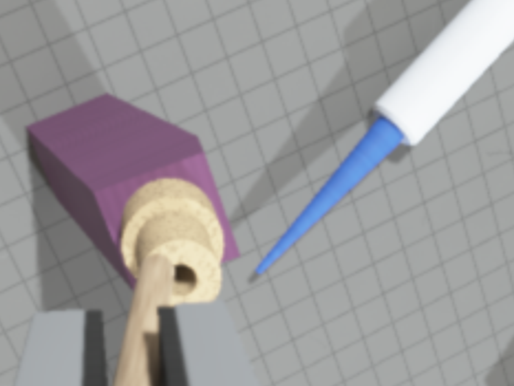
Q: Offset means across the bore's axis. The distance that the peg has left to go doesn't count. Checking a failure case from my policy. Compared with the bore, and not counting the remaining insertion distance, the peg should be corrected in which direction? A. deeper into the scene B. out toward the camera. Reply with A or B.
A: A

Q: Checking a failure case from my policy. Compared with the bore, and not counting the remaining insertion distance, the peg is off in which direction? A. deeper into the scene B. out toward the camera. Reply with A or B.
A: B

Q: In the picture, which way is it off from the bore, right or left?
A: left

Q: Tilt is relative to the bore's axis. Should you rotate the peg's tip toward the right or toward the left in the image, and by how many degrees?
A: Toward the left, 5°

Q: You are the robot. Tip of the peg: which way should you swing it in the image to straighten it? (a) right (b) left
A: b

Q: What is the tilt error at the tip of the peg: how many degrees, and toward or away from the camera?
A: 5° away from the camera
